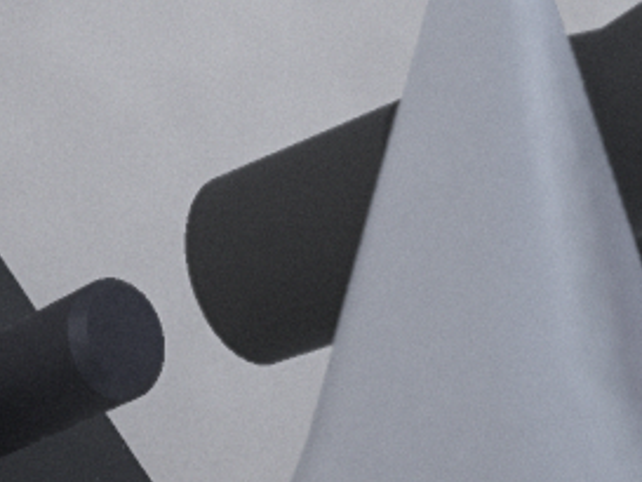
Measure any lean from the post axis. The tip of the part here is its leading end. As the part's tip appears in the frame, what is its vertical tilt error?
Tip tilted up
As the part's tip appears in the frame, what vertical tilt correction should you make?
Tip tilted down
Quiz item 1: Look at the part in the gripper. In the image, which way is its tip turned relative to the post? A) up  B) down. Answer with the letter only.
A
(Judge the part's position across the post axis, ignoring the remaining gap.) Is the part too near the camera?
Yes
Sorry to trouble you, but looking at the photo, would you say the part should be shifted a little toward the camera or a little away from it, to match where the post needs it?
away
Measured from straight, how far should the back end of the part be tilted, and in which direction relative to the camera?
5°, toward the camera
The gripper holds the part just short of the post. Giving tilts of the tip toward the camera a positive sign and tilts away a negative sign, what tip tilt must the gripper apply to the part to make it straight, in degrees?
-5°
